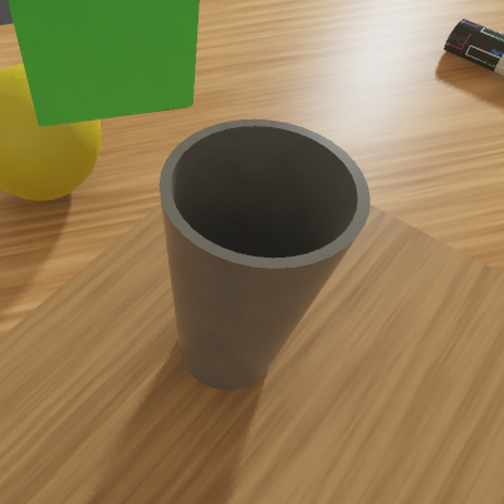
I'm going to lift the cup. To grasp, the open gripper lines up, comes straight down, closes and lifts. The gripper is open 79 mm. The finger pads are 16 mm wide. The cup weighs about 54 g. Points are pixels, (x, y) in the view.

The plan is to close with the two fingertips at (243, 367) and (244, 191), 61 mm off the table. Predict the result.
It's held firmly, and lifts cleanly.
